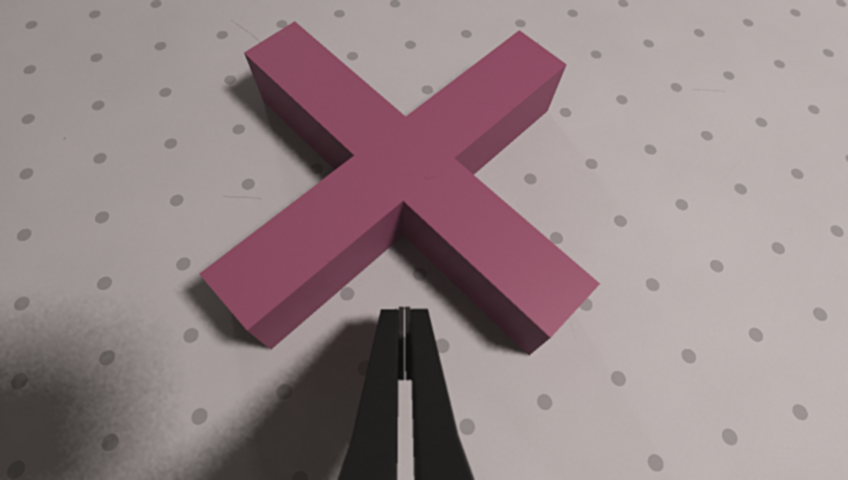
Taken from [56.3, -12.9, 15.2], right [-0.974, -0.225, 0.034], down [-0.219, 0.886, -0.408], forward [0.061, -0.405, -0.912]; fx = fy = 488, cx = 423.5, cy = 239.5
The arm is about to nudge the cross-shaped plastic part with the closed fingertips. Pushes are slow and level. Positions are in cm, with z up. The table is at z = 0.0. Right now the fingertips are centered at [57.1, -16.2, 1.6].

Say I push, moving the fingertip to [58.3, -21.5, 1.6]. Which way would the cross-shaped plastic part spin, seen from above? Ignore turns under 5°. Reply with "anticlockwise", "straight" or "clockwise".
straight

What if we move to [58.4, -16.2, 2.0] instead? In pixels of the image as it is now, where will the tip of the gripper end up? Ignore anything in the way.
[359, 314]

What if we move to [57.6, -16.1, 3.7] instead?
[385, 307]

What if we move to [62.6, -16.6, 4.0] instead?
[191, 237]
